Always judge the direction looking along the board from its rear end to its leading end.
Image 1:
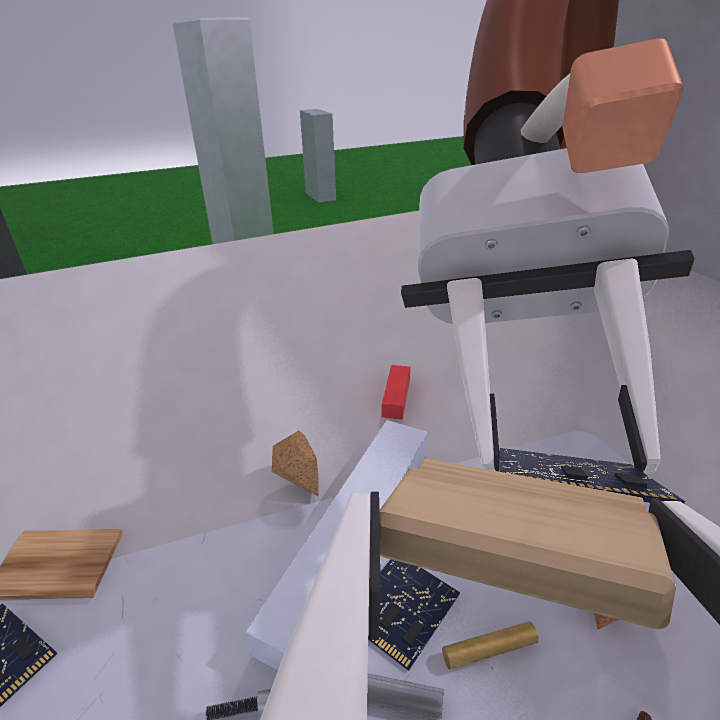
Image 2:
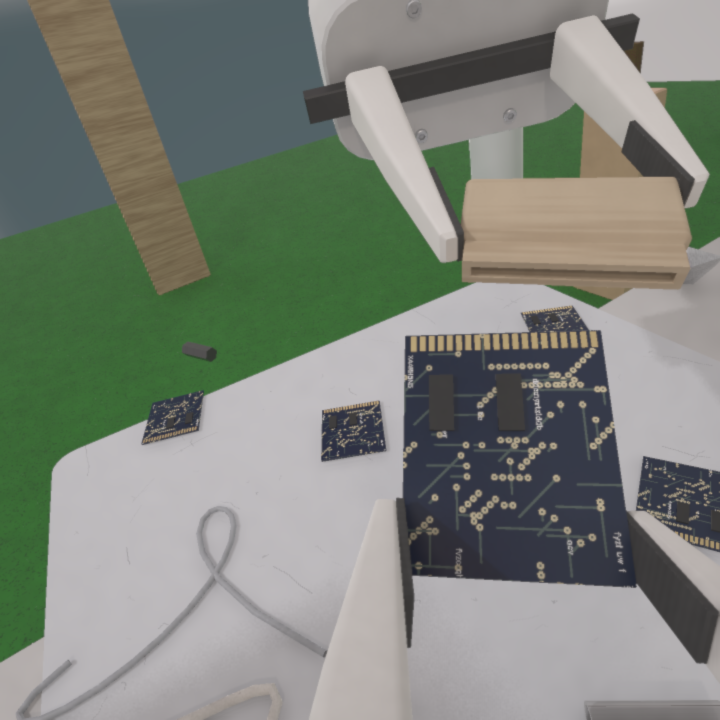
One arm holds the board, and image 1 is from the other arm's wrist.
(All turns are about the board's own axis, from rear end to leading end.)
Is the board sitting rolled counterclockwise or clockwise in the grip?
Counterclockwise
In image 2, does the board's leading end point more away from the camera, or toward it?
Away
